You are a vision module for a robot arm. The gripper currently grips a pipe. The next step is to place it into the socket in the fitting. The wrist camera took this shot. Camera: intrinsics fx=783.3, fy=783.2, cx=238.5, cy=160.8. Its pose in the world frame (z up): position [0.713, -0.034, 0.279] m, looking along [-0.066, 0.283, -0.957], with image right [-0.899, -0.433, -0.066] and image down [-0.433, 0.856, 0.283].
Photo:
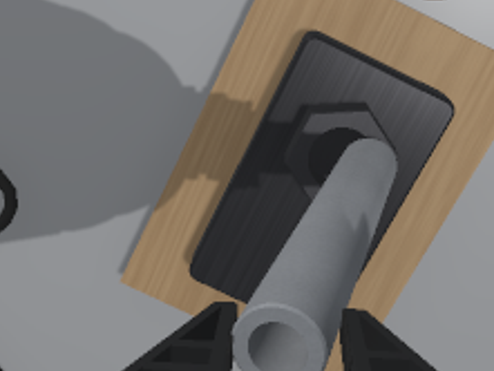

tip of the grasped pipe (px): [368, 165]
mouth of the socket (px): [341, 159]
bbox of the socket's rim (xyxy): [307, 127, 375, 191]
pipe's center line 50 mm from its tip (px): [341, 220]
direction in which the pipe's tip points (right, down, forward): [0.29, -0.27, 0.92]
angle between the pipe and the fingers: 13 deg
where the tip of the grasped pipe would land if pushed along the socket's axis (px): [368, 163]
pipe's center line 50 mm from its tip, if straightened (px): [387, 224]
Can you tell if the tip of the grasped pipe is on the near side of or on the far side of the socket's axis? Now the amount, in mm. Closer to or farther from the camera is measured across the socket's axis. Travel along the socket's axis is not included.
far side, 3.2 mm
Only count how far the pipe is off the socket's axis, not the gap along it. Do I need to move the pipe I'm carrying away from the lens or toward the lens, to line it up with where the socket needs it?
I need to move it toward the lens.
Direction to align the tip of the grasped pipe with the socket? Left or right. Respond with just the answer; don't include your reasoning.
left
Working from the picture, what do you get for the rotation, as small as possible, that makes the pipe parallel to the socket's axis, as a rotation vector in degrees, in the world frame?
[5, -12, 0]
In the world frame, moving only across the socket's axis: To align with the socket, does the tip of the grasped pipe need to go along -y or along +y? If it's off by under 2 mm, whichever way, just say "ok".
+y
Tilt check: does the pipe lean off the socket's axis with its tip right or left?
right
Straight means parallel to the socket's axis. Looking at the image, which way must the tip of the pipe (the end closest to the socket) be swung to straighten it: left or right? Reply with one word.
left
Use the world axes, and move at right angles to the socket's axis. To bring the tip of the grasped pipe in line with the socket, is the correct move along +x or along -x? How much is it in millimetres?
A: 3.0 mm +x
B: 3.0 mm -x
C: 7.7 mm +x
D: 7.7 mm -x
C
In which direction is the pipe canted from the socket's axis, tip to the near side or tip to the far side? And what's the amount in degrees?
far side, 4 deg
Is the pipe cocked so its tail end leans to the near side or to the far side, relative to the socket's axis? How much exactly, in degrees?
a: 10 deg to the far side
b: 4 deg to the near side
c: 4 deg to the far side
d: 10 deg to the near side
b
